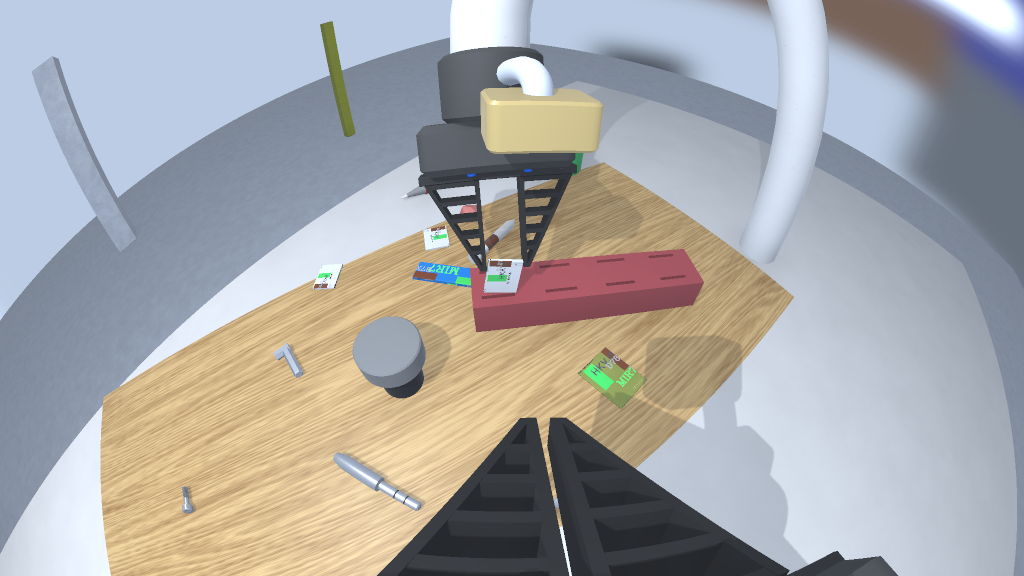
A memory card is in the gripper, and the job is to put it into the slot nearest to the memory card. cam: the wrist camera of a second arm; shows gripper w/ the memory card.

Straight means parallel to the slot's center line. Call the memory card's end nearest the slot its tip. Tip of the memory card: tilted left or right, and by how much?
Left by 9°
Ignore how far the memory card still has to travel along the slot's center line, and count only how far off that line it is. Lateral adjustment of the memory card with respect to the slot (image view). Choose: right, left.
Left
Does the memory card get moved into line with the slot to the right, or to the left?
left
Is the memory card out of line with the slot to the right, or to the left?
right
